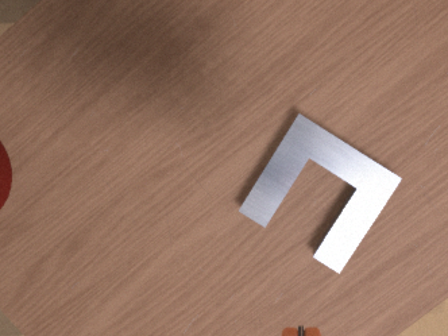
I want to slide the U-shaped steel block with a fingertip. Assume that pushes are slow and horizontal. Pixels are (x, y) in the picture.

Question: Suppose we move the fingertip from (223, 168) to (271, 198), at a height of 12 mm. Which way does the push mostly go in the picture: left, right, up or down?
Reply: right

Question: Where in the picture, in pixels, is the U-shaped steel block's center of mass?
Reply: (323, 186)

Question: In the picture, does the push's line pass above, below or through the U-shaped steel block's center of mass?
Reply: Below it

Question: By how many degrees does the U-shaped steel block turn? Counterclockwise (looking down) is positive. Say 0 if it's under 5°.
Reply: 12
